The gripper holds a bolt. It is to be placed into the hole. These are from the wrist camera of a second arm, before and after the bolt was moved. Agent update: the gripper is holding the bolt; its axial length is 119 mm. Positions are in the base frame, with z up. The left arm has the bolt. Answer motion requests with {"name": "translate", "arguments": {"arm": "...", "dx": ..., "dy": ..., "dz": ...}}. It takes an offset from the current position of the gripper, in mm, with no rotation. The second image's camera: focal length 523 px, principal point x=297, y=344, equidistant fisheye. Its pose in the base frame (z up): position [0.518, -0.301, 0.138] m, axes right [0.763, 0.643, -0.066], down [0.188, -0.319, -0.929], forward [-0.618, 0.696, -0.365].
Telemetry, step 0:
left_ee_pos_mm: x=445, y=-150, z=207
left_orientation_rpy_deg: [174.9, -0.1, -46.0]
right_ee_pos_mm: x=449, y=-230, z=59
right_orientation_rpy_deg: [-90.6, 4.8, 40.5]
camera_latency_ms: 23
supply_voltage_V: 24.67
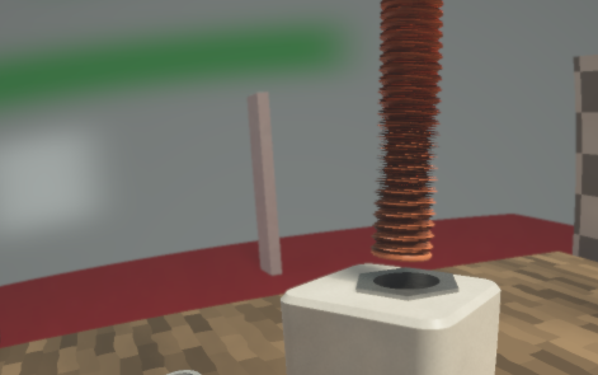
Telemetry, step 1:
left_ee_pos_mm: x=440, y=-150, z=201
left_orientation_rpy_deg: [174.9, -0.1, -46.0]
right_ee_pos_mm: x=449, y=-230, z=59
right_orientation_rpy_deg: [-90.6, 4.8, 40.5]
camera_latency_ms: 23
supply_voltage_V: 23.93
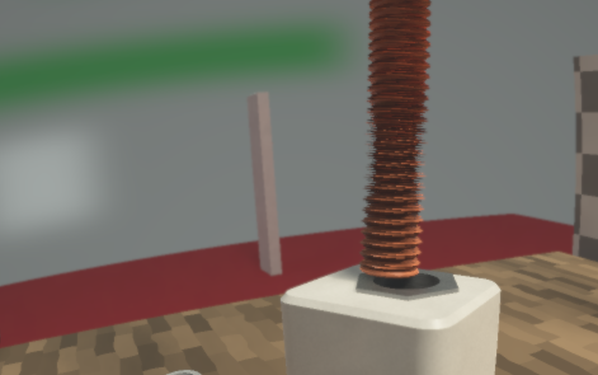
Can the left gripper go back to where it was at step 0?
{"name": "translate", "arguments": {"arm": "left", "dx": 5, "dy": 0, "dz": 6}}

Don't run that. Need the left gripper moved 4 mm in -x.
{"name": "translate", "arguments": {"arm": "left", "dx": -4, "dy": 0, "dz": 0}}

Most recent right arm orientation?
[-90.6, 4.8, 40.5]
